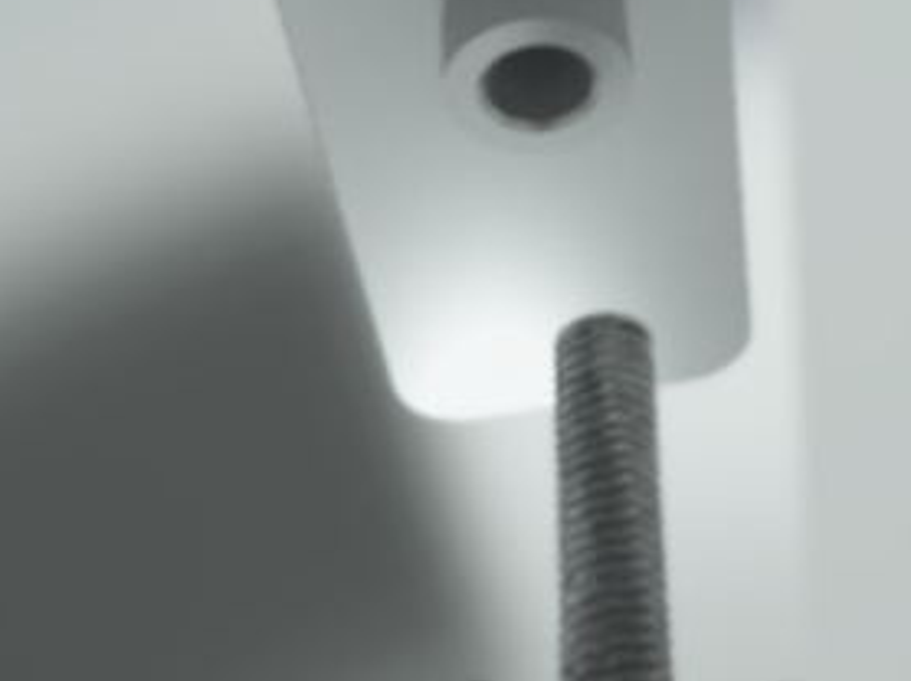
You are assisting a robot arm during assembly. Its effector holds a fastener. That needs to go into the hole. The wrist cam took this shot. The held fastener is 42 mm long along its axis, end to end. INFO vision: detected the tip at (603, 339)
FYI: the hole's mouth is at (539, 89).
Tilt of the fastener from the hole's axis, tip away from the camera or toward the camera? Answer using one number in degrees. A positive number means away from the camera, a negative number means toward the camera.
-1

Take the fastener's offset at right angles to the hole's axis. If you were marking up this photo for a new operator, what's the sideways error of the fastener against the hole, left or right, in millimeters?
Right, 3 mm

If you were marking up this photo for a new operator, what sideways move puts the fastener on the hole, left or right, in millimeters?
Left, 3 mm

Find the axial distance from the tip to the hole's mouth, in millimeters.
15 mm

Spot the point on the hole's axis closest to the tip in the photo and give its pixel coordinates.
(548, 235)

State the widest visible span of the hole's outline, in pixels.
111 px

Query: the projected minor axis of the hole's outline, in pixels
77 px

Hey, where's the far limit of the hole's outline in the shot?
(543, 126)

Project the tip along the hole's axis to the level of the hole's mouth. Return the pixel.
(590, 194)

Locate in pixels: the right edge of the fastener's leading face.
(652, 335)

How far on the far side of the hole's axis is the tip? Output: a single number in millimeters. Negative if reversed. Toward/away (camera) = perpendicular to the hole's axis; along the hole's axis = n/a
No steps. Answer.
13

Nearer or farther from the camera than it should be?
farther

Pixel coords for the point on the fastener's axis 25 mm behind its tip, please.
(614, 646)

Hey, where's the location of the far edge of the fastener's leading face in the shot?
(604, 368)
